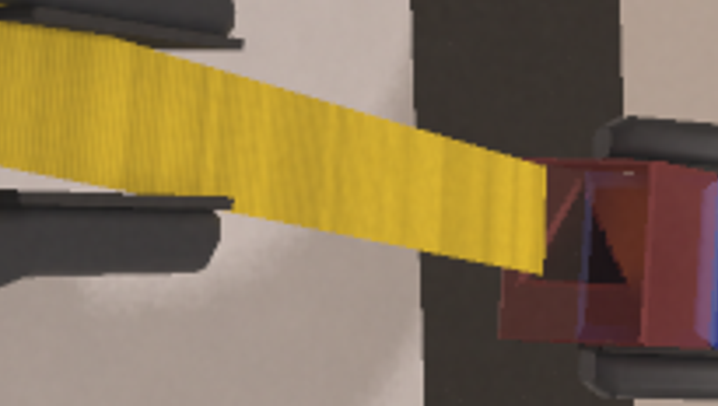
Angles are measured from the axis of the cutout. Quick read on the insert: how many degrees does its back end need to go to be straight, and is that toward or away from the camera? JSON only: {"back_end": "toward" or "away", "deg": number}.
{"back_end": "toward", "deg": 2}

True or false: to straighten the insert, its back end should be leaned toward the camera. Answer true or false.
true

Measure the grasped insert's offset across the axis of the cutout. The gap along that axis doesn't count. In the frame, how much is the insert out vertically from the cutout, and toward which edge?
1.7 mm, toward the top edge

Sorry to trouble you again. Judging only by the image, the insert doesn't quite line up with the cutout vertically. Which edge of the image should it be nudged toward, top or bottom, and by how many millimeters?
Bottom, 1.7 mm

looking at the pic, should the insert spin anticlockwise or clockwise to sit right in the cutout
anticlockwise

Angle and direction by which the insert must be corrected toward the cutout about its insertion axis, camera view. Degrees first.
26° counterclockwise

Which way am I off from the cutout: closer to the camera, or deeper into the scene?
Deeper into the scene.

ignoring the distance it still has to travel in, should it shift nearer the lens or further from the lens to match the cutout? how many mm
nearer the lens, 2.3 mm

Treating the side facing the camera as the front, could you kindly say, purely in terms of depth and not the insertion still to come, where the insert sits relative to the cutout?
Behind it

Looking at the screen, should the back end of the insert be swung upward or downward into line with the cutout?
downward

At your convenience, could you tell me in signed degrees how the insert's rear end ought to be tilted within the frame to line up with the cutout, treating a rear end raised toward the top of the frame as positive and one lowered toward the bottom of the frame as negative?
-3°
